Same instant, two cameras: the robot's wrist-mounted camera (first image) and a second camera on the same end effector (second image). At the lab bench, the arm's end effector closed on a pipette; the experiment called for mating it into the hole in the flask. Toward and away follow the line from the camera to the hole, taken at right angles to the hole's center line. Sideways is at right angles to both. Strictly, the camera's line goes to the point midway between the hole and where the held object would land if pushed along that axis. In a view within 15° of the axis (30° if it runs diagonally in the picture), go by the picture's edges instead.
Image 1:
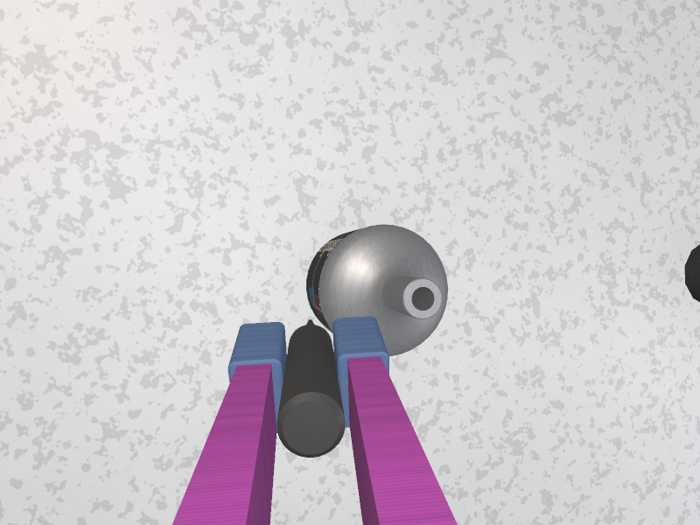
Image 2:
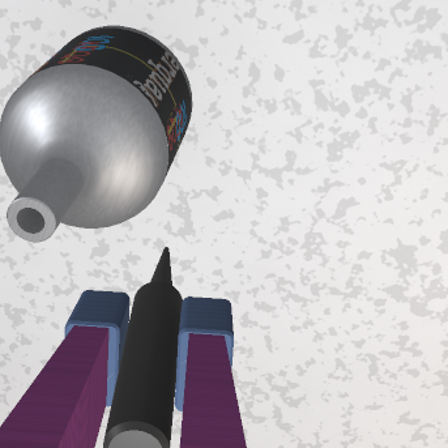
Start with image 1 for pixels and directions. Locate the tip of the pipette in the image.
(310, 321)
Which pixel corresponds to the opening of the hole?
(423, 298)
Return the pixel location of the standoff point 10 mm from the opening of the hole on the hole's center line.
(433, 301)
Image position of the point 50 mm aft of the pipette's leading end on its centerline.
(310, 376)
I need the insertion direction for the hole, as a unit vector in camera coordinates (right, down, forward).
[-0.20, 0.00, 0.98]
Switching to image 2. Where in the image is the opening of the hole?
(30, 220)
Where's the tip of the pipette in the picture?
(166, 249)
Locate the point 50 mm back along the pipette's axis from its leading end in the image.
(148, 365)
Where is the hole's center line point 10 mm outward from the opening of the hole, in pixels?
(17, 238)
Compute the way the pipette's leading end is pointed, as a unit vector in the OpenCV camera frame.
[0.06, -0.38, 0.92]
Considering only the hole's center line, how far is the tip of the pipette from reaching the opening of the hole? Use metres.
0.011 m
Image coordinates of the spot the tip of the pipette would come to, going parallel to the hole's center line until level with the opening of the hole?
(174, 228)
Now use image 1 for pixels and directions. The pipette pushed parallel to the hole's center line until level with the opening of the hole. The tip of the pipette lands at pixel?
(306, 317)
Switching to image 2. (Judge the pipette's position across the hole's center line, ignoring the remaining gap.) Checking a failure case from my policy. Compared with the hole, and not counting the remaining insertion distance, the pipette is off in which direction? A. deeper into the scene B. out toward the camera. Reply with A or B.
B
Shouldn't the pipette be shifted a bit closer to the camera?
No
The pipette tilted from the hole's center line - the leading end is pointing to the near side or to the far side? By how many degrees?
far side, 8.2°
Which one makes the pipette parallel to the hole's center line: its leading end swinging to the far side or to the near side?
near side
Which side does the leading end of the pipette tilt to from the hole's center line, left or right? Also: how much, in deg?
left, 4.0°
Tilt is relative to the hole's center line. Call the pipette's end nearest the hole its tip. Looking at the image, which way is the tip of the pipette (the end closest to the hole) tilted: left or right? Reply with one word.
left
